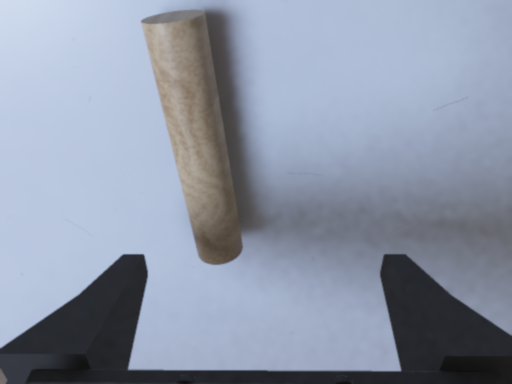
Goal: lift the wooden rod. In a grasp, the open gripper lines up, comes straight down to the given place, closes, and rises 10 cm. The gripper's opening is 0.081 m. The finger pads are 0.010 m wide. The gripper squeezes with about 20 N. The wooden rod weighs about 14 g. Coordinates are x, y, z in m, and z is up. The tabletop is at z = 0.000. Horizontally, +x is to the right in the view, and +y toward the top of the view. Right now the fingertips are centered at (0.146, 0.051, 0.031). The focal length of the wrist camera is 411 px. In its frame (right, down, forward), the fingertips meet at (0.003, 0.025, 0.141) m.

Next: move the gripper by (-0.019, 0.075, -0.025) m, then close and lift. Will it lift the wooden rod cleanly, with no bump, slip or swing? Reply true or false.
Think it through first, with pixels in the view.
Open fingertips: (64, 19) and (337, 16)
Their height above the table: 0.006 m
Way in: clear.
The fingers overlap it by 0.013 m from their tips.
Width at the pads: 0.017 m
Once gripped, the pads press on it head-on.
Weight: about 14 g
Center of mass: (200, 152), 0.043 m horizontally from the middle of where it's gripped
The pads can hold that.
Answer: true

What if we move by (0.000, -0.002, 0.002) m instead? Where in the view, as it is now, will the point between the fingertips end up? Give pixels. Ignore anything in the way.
(263, 271)

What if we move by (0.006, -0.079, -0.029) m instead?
(274, 339)
